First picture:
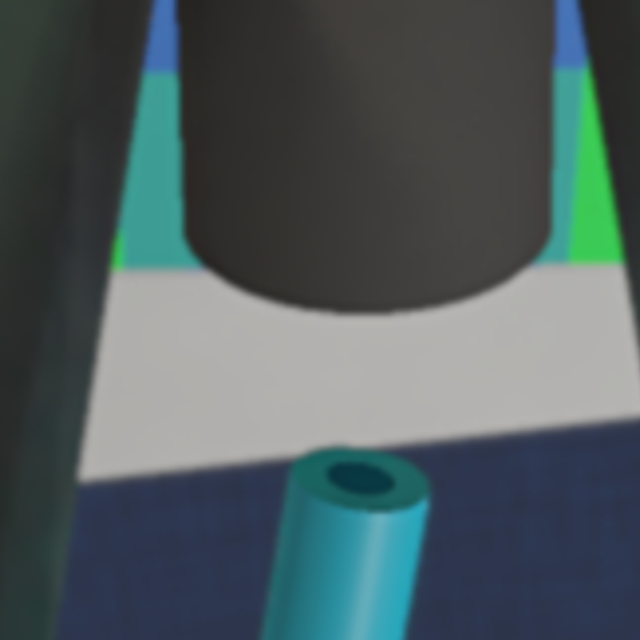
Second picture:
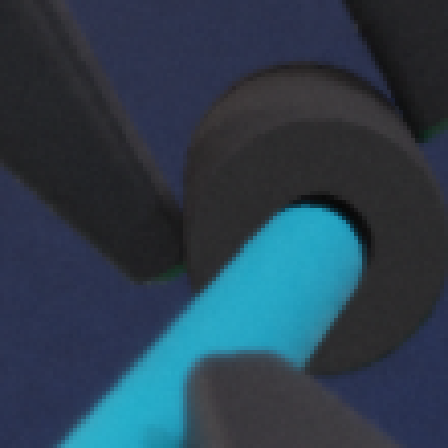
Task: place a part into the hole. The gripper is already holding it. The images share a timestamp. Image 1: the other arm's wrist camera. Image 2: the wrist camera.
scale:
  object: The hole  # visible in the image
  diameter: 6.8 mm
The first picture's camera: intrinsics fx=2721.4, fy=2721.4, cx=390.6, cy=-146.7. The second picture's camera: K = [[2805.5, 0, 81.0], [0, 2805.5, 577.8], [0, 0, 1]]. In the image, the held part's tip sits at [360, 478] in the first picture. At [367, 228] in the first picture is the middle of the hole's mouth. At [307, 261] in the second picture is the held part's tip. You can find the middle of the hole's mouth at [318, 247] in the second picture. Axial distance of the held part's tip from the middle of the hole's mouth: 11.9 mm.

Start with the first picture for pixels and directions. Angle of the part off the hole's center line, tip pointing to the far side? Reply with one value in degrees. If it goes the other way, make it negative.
+5
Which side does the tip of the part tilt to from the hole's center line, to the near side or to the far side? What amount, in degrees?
5 degrees to the far side
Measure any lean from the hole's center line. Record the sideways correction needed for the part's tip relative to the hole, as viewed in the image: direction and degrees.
Left, 10°
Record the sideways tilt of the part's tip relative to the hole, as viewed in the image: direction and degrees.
Right, 10°
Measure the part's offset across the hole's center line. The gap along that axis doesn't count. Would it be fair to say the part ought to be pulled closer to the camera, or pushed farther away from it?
pushed
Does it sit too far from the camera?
No.
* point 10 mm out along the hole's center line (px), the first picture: [369, 421]
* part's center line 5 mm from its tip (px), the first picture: [343, 575]
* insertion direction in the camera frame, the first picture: [0.00, -0.94, -0.33]
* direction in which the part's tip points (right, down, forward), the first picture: [0.16, -0.96, -0.24]
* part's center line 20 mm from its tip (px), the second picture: [250, 333]
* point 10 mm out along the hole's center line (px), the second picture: [326, 278]
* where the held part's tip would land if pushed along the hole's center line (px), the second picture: [298, 225]
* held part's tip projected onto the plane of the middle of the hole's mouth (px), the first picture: [358, 248]
